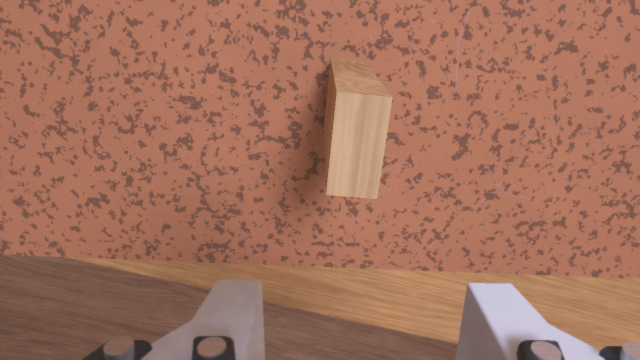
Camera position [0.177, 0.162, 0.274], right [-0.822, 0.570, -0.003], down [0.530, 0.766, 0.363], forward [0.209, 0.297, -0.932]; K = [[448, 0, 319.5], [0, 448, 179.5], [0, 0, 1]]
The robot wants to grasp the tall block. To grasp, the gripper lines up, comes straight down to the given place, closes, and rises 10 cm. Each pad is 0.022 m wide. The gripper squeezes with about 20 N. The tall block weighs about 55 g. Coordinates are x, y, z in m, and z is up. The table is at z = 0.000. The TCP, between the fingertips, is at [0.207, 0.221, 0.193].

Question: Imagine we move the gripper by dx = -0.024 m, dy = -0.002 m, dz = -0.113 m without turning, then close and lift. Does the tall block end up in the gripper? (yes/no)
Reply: no

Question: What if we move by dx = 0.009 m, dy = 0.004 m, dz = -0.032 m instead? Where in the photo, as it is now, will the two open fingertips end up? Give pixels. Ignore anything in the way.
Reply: [258, 273] and [407, 275]

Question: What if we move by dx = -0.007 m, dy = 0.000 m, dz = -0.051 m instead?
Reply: [300, 208] and [435, 209]
